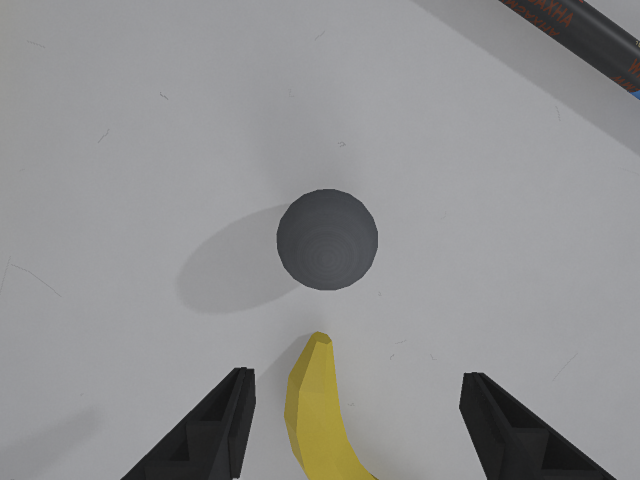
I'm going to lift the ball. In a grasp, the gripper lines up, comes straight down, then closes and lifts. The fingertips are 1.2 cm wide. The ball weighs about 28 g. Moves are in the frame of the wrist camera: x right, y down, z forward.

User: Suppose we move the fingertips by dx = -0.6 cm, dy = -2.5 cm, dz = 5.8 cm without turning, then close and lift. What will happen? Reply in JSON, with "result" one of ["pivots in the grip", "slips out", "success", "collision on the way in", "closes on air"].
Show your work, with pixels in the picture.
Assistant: Open fingertips: (260, 279) and (401, 282)
Their height above the table: 4.0 cm
Way in: clear.
The fingers overlap it by 0.3 cm from their tips.
They meet a corner or a slope.
That's too steep for friction to hold.
Answer: {"result": "slips out"}

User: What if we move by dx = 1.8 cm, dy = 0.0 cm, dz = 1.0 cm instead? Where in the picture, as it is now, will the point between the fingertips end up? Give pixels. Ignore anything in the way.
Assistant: (413, 376)

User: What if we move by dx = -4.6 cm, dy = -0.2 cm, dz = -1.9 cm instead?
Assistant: (172, 406)
